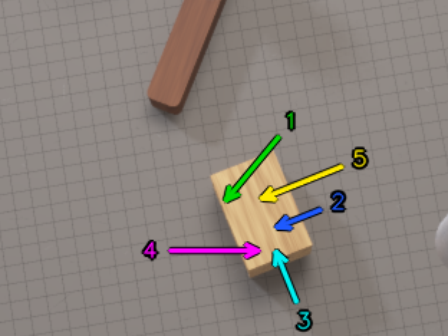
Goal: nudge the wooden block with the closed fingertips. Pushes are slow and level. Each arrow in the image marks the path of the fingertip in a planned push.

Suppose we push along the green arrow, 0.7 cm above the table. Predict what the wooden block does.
It slides, and turns counterclockwise by about 50° (seen from above).
